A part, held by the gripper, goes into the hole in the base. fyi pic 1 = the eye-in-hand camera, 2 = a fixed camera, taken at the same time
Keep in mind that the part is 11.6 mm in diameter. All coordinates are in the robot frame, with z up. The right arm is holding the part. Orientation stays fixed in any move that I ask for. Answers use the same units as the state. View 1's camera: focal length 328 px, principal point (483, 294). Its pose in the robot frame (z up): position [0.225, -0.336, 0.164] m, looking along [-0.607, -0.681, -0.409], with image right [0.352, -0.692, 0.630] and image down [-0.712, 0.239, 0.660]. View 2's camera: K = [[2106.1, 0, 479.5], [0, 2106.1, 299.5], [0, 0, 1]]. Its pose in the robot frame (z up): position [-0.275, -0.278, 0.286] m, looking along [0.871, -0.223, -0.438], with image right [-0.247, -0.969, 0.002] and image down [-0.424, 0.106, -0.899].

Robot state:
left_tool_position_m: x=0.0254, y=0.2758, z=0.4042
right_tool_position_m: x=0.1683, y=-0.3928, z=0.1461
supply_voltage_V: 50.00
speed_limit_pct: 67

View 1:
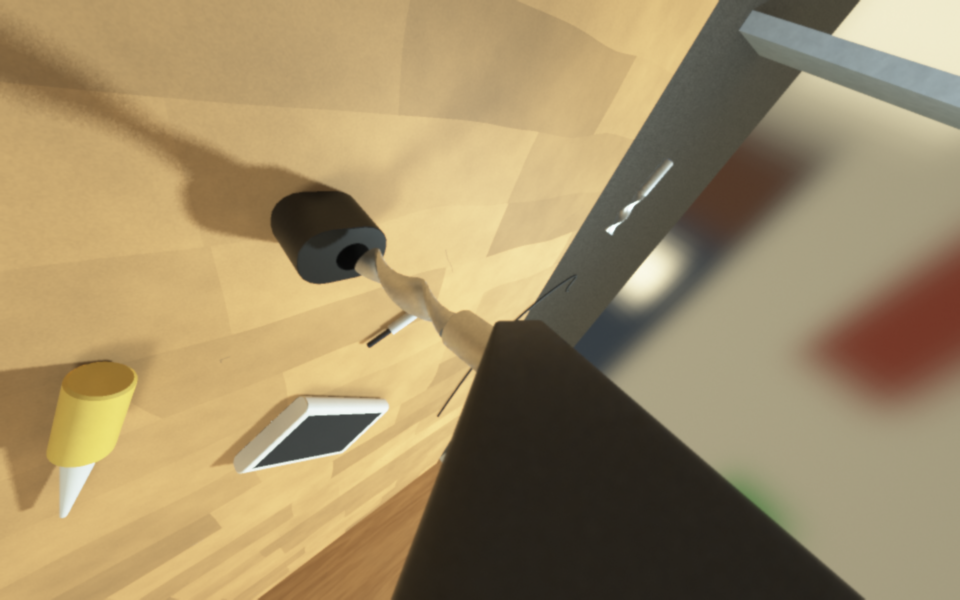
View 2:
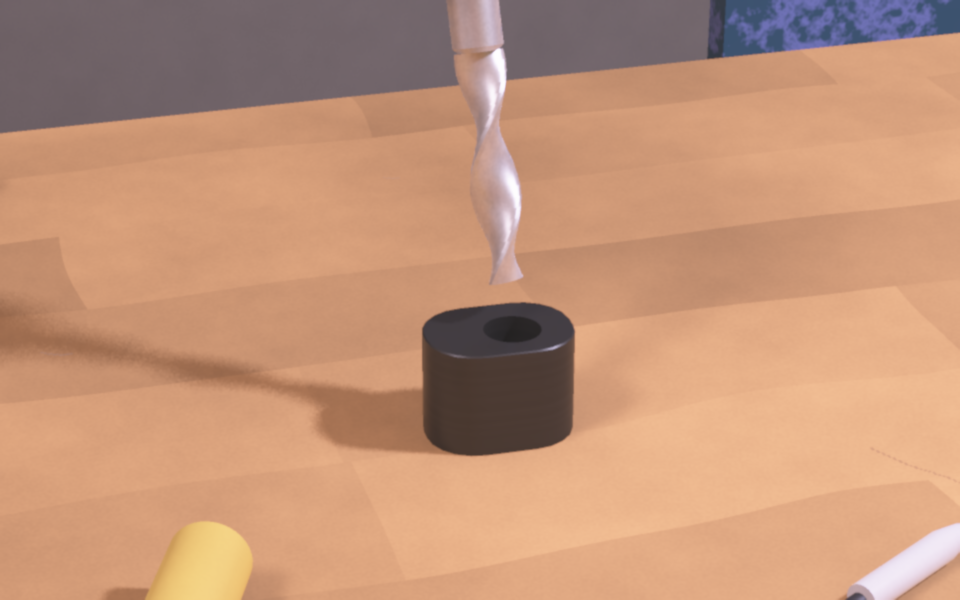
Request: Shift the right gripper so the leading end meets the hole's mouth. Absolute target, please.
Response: x=0.1621, y=-0.3927, z=0.1366
